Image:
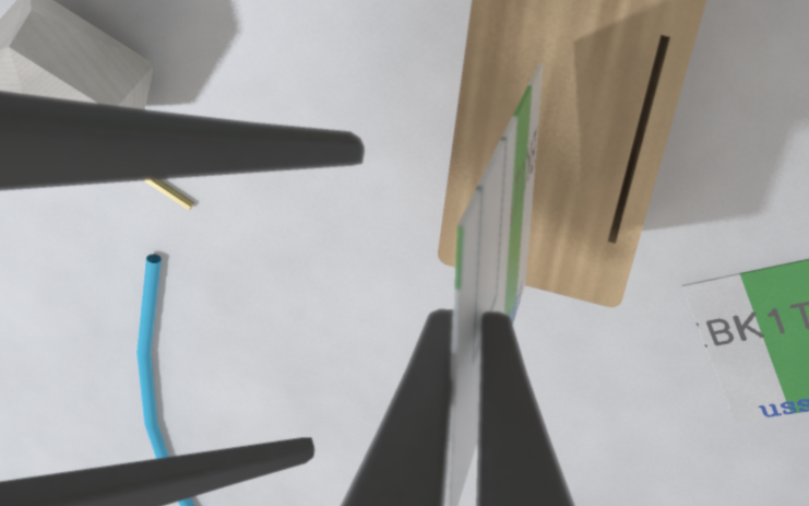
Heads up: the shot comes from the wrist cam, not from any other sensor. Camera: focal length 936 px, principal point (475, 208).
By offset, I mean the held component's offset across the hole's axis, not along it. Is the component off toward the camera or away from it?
away
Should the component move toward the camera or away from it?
toward
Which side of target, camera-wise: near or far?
Far.
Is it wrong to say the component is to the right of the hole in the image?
Yes
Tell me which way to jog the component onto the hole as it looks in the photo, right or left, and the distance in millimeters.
Right, 20.7 millimeters
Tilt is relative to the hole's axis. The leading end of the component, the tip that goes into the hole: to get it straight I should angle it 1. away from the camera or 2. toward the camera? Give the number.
2
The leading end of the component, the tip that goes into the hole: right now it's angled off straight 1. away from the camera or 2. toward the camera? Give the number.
1
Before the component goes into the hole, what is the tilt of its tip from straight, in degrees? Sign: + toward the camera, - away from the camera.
-8.4°
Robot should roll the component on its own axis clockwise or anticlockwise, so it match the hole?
clockwise
